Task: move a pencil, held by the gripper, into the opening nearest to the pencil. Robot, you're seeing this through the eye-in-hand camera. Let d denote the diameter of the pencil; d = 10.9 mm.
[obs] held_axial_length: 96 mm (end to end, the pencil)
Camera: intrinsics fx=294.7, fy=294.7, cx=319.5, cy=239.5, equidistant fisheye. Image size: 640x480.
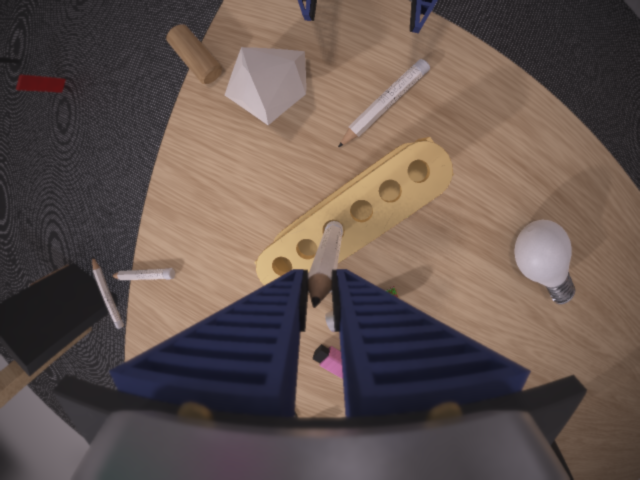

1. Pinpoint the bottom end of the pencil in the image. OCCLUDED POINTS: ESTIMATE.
(334, 229)
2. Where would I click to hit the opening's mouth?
(333, 230)
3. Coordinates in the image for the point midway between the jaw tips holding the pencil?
(320, 280)
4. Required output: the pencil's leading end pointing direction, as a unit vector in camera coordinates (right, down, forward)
[0.11, -0.29, 0.95]
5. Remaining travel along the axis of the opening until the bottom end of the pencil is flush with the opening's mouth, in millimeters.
2 mm
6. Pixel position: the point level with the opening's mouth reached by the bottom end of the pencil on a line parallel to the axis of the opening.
(334, 228)
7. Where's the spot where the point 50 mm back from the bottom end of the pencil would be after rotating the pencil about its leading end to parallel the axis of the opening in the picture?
(326, 257)
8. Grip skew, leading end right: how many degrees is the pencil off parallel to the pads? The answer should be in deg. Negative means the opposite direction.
+6.5
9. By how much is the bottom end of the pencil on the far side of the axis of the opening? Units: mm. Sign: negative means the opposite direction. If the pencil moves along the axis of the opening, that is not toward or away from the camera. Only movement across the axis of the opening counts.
-2
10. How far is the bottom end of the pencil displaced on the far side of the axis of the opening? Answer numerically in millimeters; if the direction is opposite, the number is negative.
-2
